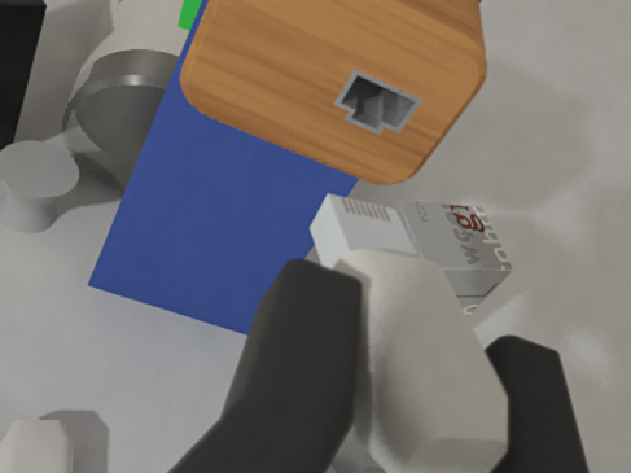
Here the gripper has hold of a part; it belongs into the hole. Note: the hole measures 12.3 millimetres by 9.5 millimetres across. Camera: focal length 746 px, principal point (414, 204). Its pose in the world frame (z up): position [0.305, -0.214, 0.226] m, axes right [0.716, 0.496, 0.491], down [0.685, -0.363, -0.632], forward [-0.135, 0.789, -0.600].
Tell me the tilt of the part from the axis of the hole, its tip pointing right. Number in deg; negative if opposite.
-18

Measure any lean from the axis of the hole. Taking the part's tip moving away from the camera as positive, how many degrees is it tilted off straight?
6°

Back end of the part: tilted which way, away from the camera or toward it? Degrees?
Toward the camera, 6°

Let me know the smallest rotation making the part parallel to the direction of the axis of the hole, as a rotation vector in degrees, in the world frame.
[10, 7, -14]

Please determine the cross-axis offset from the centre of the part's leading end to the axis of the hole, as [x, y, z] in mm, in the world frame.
[3.5, 2.5, -2.6]

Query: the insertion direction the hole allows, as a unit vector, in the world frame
[-0.57, 0.82, 0.00]

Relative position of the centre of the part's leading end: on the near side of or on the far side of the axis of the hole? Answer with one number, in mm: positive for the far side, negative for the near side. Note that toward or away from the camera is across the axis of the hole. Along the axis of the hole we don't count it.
-4

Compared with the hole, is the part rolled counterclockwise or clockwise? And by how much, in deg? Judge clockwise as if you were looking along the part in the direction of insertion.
0°

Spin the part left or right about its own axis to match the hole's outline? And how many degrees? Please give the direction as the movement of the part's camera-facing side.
0°

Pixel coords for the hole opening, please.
(377, 102)

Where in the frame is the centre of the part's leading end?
(352, 217)

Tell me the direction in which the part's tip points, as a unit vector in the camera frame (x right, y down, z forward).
[-0.31, -0.61, 0.73]

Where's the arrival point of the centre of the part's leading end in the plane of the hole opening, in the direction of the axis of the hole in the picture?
(363, 83)
